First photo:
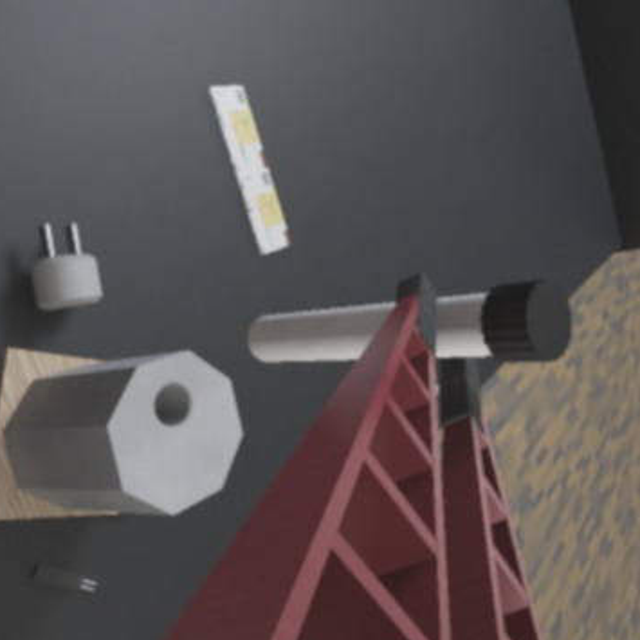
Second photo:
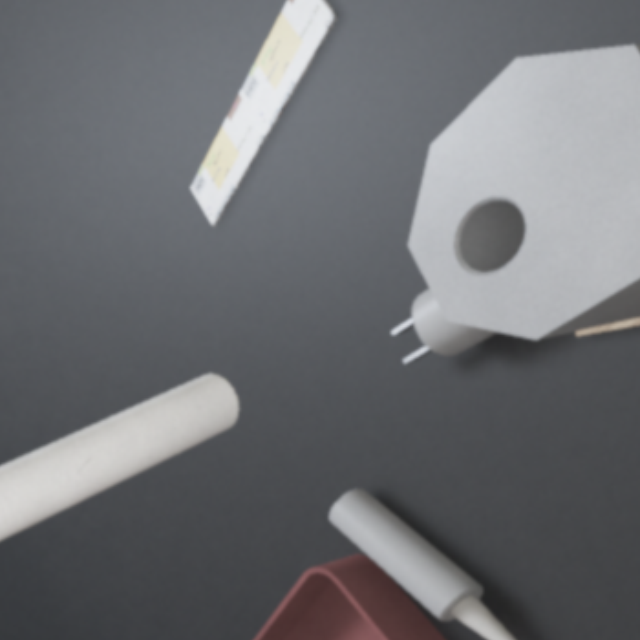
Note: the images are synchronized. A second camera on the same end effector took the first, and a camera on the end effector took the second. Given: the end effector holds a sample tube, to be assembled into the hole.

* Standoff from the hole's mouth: 79.3 mm

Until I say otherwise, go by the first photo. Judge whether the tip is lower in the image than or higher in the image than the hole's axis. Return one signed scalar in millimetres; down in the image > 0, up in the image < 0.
-20.5

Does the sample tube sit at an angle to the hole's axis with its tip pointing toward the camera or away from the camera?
Away
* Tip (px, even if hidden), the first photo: (266, 338)
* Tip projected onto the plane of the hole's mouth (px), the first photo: (117, 358)
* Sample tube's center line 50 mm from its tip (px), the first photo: (368, 332)
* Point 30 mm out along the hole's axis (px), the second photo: (404, 249)
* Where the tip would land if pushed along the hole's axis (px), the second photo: (443, 354)
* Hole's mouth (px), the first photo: (173, 405)

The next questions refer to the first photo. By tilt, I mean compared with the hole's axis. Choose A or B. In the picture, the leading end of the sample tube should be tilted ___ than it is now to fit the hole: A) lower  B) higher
A

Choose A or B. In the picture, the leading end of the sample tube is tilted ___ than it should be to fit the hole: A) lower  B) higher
B
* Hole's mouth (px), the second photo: (488, 237)
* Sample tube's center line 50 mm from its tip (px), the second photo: (60, 475)

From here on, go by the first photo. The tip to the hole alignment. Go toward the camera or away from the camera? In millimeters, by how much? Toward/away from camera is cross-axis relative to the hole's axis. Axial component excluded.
Away, 24.2 mm

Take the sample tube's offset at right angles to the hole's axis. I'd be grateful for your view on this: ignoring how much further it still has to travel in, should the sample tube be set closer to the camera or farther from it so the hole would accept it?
farther
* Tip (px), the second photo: (218, 401)
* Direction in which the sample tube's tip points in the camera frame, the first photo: [-0.74, 0.09, 0.67]
